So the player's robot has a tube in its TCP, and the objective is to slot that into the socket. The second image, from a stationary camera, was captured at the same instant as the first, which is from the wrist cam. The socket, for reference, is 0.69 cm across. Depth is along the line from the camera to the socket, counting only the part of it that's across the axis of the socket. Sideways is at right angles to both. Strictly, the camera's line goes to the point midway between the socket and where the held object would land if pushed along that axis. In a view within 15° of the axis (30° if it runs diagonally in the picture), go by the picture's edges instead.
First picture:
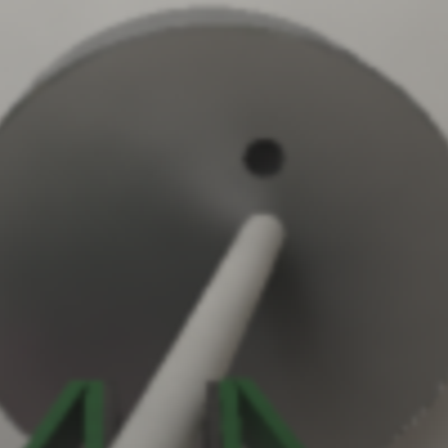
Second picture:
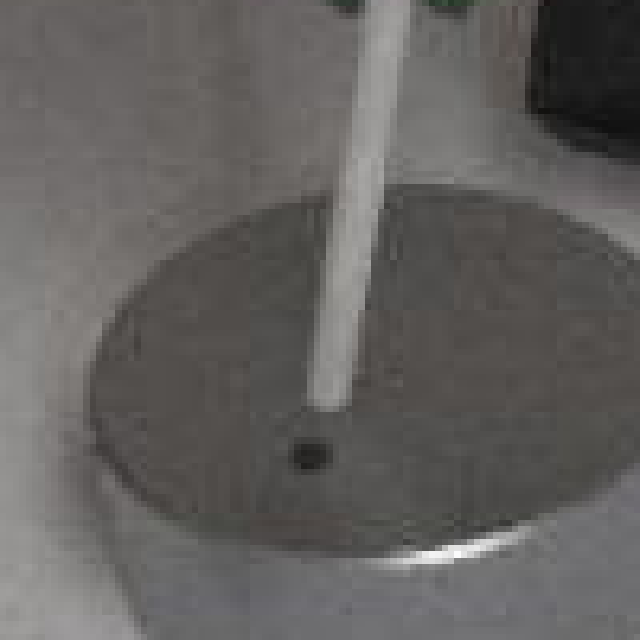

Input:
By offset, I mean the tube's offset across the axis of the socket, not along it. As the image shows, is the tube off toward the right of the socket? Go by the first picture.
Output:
No

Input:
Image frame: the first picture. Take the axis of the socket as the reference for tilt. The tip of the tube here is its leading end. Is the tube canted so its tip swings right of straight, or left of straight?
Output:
Right

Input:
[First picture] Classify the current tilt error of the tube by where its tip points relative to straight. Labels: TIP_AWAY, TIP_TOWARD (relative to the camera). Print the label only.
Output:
TIP_AWAY

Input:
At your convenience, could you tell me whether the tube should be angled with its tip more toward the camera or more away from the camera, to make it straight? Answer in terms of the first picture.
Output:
Toward

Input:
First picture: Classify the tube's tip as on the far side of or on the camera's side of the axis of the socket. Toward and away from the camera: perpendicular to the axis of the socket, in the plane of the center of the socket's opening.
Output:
far side

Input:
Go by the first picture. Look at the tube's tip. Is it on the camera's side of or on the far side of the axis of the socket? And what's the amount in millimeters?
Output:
far side, 11.9 mm
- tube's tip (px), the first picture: [263, 233]
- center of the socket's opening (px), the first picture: [264, 158]
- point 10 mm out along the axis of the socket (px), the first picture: [270, 171]
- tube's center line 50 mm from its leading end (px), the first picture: [209, 340]
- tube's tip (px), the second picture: [327, 393]
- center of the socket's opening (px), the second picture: [311, 455]
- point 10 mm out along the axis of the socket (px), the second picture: [304, 403]
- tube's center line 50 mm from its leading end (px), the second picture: [368, 130]
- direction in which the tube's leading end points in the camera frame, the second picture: [-0.20, 0.69, 0.70]
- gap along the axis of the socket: 0.9 mm
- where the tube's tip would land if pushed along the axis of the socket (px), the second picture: [327, 398]
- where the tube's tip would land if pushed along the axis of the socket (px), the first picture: [262, 231]

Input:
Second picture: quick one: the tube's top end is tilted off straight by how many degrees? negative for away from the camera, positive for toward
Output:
+4°

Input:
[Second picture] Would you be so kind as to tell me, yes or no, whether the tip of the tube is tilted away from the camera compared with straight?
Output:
Yes
